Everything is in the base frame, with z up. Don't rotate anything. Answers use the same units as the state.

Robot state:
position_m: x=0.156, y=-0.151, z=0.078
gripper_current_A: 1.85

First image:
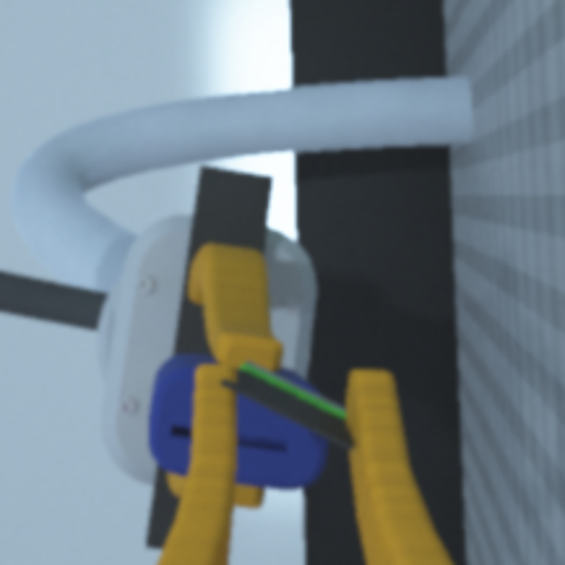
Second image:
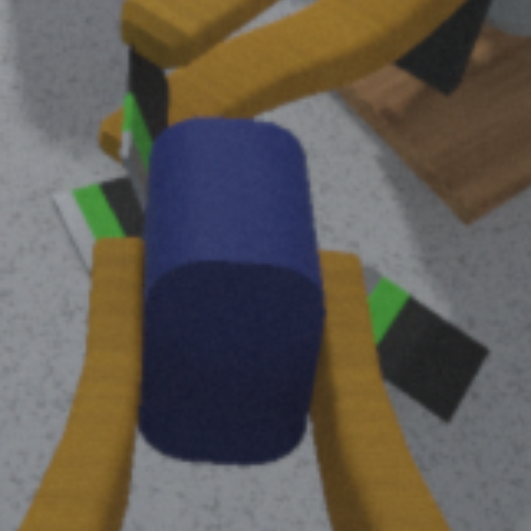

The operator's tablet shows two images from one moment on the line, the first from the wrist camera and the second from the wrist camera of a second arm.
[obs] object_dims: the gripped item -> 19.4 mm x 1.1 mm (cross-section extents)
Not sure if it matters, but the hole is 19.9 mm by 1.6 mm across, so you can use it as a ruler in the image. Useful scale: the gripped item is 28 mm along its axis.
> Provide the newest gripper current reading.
1.85 A
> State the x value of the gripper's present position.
0.156 m
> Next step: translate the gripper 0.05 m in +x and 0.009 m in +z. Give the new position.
x=0.206, y=-0.151, z=0.087
